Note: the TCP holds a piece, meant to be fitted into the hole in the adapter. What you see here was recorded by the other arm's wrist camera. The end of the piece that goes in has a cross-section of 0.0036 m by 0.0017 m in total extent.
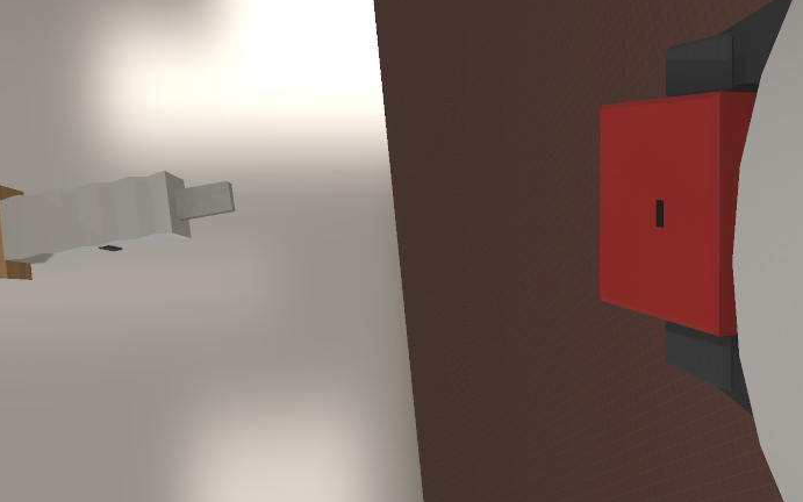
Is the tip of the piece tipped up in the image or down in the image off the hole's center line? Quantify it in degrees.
9 degrees up
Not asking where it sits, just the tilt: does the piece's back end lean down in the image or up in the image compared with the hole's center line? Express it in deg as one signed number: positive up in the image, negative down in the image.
-9
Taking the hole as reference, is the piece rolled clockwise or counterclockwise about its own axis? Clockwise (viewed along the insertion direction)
counterclockwise
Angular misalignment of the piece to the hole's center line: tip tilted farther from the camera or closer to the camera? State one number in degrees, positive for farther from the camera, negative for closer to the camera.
-18
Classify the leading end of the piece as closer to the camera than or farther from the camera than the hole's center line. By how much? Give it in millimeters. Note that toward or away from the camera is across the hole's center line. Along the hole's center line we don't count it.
0.8 mm closer
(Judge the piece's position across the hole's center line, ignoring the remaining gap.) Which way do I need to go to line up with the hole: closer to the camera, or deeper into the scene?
Deeper into the scene.
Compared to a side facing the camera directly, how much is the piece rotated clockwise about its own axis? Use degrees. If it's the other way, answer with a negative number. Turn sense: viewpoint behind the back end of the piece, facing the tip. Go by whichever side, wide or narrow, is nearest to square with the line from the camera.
-10
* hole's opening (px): (659, 213)
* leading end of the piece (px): (231, 196)
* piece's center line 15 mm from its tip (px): (105, 217)
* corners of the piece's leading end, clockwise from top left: (228, 180), (231, 182), (235, 211), (231, 209)
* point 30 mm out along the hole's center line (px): (472, 218)
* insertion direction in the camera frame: [0.91, 0.00, 0.41]
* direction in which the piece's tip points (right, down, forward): [0.98, -0.17, 0.11]
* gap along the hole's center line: 61.7 mm
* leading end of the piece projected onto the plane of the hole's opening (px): (662, 190)
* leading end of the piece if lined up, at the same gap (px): (231, 224)
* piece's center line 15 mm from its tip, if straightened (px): (95, 198)
